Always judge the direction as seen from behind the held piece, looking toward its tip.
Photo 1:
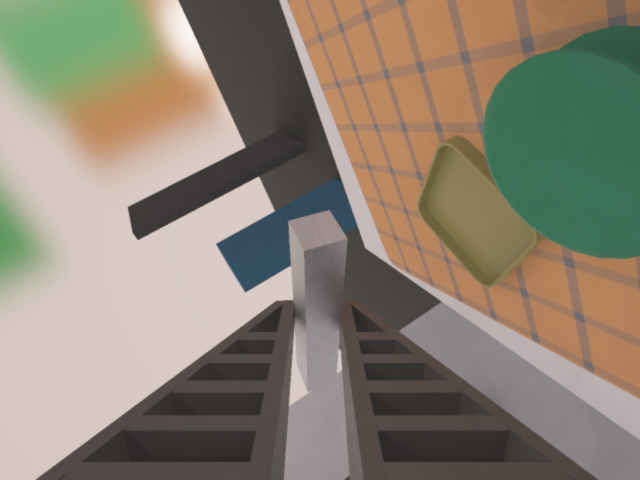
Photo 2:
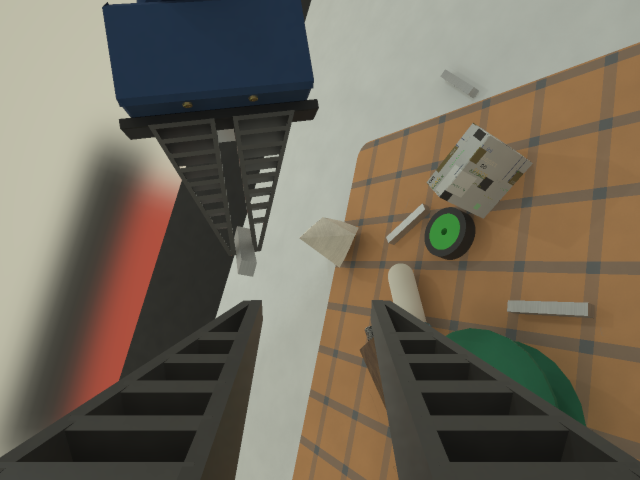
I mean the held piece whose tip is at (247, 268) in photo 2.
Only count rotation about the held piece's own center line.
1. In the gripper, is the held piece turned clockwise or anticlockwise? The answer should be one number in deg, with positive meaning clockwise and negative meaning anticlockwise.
-22
